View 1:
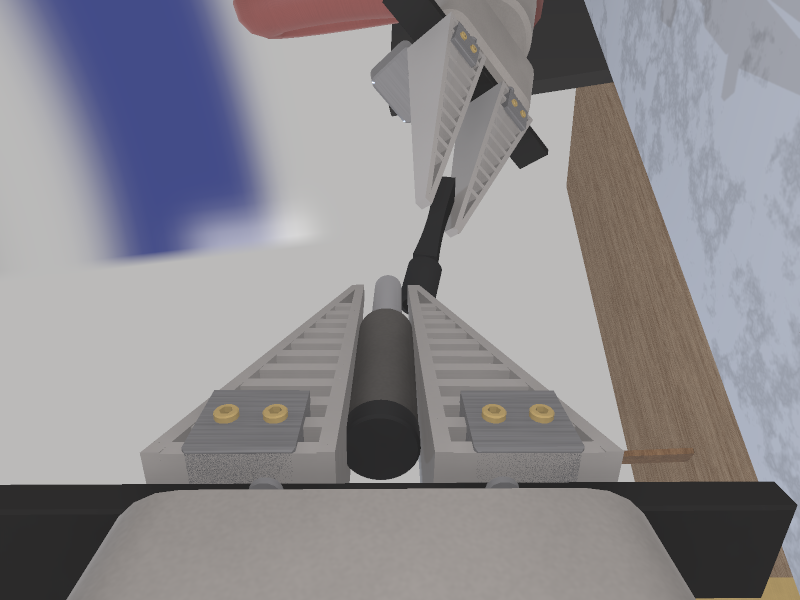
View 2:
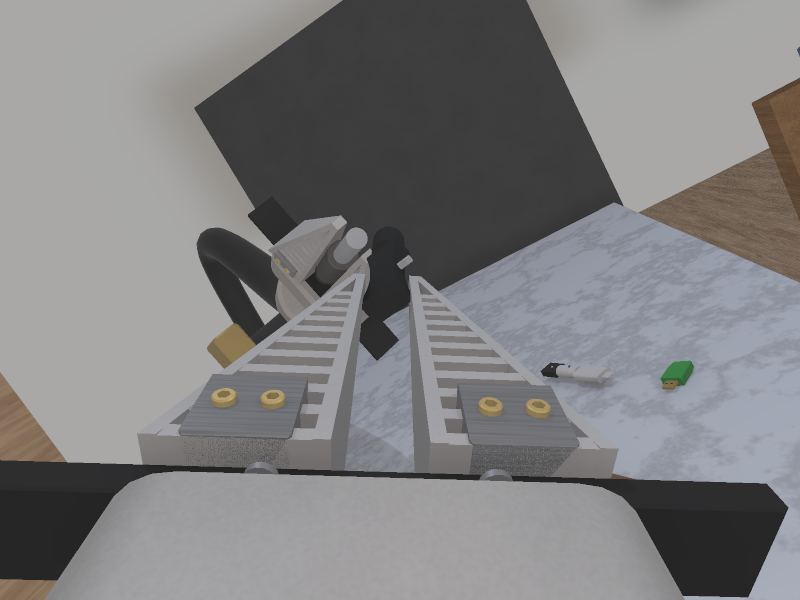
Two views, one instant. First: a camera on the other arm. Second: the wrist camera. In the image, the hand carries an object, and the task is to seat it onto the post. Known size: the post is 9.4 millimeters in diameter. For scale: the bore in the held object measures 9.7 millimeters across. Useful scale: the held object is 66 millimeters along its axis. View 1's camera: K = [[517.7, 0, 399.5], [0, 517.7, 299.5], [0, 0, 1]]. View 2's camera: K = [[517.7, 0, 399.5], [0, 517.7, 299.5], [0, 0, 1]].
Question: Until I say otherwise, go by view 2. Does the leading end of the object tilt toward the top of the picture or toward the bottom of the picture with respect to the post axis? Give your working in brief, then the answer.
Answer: Leading end at (388, 241)
50 mm back along its center line: (387, 283)
If it were straight, that would be at (425, 209)
The difference has a component of 71.6 px toward the bottom of the picture
At about 2.87 px/mm, that's 71.6 / 2.87 = 24.9 mm
Its tail end leans asin(24.9 / 50) = 30° that way, so its leading end points toward the top of the picture
So: Up
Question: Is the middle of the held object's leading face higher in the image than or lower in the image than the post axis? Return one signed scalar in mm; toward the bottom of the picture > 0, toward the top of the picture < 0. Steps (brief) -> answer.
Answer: Leading end at (388, 241), post at (356, 238)
Gap along the axis ≈ 3.7 mm
Pushed straight on, it lands at (386, 243)
Its miss has a component of 3.2 px toward the bottom of the picture
Scale that way ≈ 2.25 px/mm
Offset = 3.2 / 2.25 = 1.4 mm
So: 1.4
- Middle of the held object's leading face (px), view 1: (415, 306)
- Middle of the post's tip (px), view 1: (388, 287)
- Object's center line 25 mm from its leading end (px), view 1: (427, 257)
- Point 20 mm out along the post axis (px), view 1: (389, 269)
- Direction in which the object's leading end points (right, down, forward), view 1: [-0.22, 0.78, -0.59]
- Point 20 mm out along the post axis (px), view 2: (366, 226)
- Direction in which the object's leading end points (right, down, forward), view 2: [-0.01, -0.40, 0.92]
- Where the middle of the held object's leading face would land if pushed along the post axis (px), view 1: (415, 310)
